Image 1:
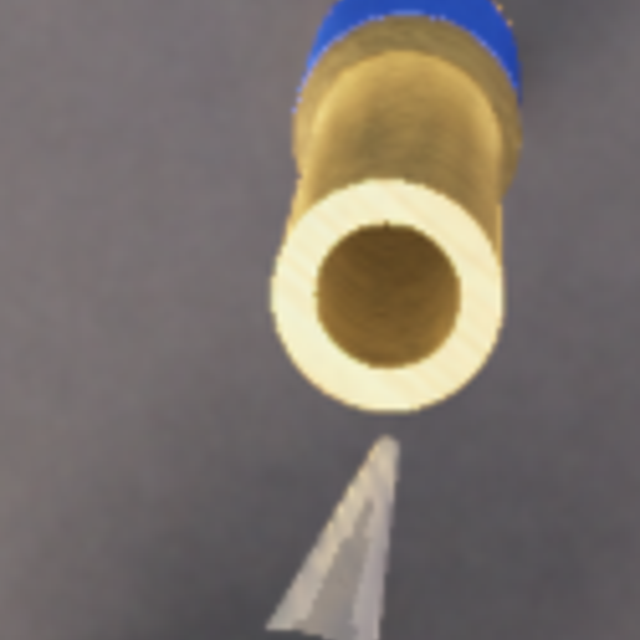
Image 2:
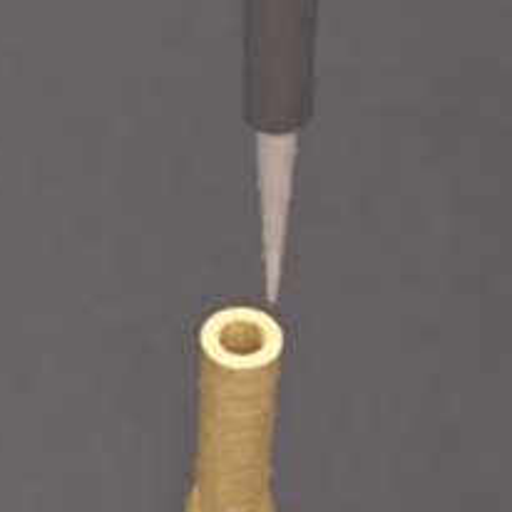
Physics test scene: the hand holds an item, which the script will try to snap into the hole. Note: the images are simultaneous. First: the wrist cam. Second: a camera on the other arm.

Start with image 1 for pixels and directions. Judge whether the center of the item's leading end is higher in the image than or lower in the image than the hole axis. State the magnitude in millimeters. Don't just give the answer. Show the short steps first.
Tip at [387, 449], hole at [387, 295]
Gap along the axis ≈ 12.5 mm
Pushed straight in, it lands at [393, 385]
Its miss has a component of 90.2 px down in the image
Scale that way ≈ 17.56 px/mm
Offset = 90.2 / 17.56 = 5.1 mm
Answer: Lower, 5.1 mm
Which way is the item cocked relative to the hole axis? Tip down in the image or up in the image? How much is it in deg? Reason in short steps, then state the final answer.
Tip at [387, 449]
20 mm back along its center line: [346, 571]
If it were straight, that would be at [374, 571]
The difference has a component of 1.0 px down in the image
At about 21.17 px/mm, that's 1.0 / 21.17 = 0.0 mm
Its rear end leans asin(0.0 / 20) = 0° that way
Answer: 0°
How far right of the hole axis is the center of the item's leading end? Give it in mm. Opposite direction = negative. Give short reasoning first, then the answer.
Tip at [387, 449], hole at [387, 295]
Gap along the axis ≈ 12.5 mm
Pushed straight in, it lands at [393, 385]
Its miss has a component of 5.8 px right
Scale that way ≈ 17.58 px/mm
Offset = 5.8 / 17.58 = 0.3 mm
Answer: 0.3
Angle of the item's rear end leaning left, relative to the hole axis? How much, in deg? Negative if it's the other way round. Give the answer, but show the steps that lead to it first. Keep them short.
Tip at [387, 449]
20 mm back along its center line: [346, 571]
If it were straight, that would be at [374, 571]
The difference has a component of 28.5 px left
At about 21.18 px/mm, that's 28.5 / 21.18 = 1.3 mm
Its rear end leans asin(1.3 / 20) = 4° that way, so its tip points right
Answer: 4
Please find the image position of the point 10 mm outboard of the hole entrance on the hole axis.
[382, 340]
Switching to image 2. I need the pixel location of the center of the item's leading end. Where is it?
[272, 300]
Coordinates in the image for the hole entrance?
[241, 337]
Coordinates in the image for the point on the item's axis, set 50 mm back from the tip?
[278, 75]
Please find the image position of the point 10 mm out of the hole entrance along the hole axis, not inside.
[244, 297]
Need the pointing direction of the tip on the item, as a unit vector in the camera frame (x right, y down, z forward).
[0.00, 0.67, 0.74]
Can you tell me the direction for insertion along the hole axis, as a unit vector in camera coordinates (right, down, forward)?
[-0.04, 0.71, 0.70]
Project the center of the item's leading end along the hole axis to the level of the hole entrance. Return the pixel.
[267, 351]
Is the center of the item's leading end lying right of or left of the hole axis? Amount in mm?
Right, 4.5 mm
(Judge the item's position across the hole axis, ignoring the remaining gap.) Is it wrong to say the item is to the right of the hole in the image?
No
